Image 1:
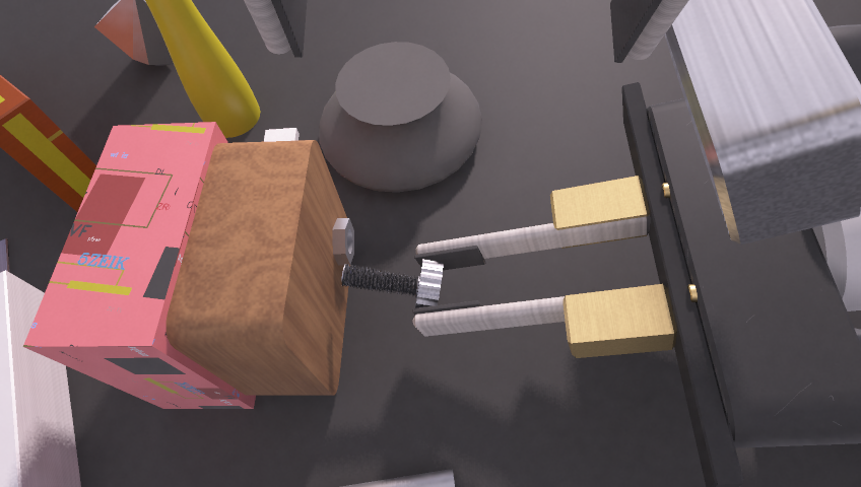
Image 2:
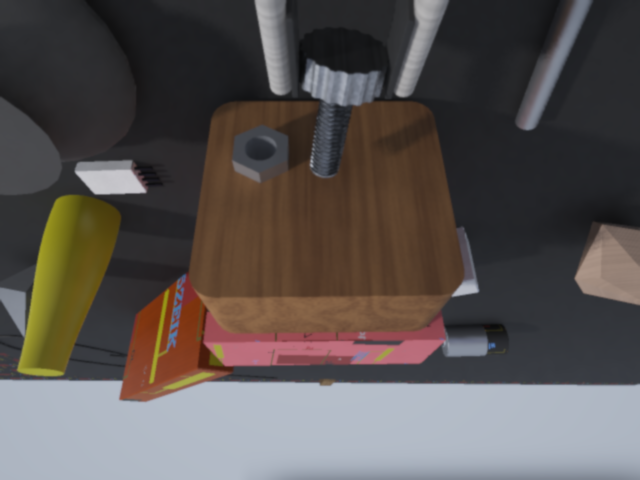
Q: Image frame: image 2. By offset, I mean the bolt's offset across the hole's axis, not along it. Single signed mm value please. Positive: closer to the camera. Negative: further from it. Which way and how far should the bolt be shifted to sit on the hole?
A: -9.3

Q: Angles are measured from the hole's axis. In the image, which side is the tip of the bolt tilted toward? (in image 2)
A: Left

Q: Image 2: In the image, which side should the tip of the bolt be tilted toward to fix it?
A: Right

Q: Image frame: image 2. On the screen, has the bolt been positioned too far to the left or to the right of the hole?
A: It has been positioned too far to the right.

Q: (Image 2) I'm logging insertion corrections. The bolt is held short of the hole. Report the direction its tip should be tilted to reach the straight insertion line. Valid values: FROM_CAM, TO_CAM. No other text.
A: FROM_CAM

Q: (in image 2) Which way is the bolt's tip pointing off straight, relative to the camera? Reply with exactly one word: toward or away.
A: toward
